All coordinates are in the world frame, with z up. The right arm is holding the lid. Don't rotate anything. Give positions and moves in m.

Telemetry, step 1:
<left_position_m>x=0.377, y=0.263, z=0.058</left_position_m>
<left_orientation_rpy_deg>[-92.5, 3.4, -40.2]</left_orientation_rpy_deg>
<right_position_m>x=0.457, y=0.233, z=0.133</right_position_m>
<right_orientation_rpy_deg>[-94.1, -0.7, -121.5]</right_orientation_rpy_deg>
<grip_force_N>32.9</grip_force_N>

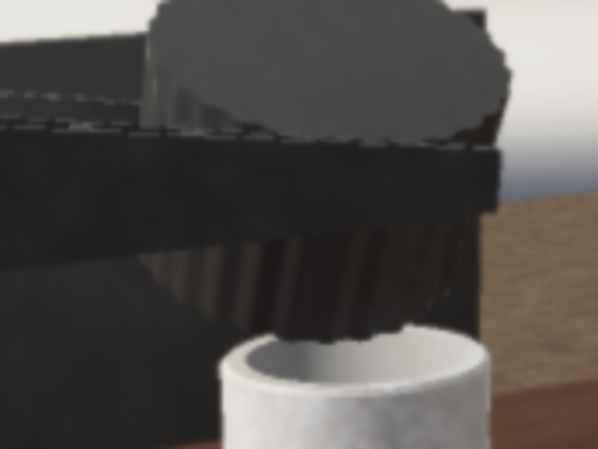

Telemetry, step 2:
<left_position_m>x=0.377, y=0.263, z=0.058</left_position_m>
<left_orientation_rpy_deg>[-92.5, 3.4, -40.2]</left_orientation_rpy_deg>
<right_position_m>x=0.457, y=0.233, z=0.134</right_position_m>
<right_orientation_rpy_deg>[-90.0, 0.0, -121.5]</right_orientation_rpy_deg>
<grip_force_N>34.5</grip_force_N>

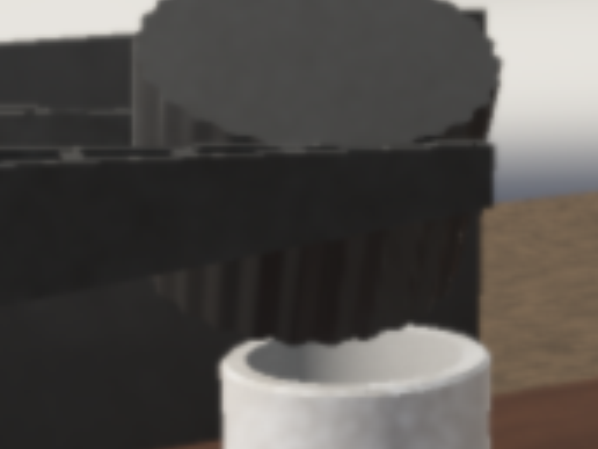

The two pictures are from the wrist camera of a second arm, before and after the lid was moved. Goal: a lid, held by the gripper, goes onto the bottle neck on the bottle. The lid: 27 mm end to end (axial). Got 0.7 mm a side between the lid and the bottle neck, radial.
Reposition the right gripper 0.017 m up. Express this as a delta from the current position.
x=0.000, y=0.000, z=0.017

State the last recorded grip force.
34.5 N
